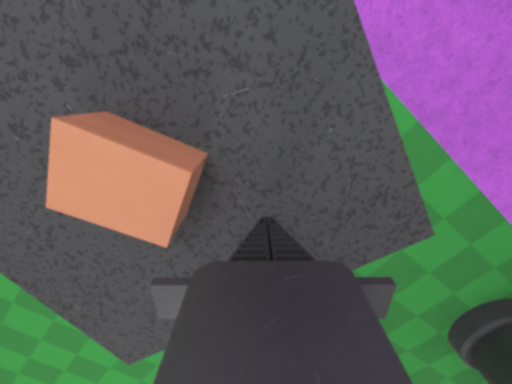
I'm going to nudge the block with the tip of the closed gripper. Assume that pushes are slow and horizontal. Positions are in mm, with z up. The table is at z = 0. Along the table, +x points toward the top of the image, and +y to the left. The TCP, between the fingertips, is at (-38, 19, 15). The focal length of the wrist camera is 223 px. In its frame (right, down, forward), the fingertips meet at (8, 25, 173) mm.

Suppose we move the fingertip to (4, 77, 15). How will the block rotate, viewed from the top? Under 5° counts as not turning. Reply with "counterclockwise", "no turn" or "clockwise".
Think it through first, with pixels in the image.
The push goes from (266, 223) to (184, 173).
In the image, it goes mostly left.
The center of mass is at (135, 177). Projected to the push's height, it's at (141, 173).
The push's line passes above the center of mass.
Pushing left, above the center of mass, turns it counterclockwise.
Answer: counterclockwise

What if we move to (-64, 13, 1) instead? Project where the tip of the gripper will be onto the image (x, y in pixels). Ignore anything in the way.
(272, 241)

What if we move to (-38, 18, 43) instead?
(270, 246)

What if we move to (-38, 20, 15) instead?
(265, 223)
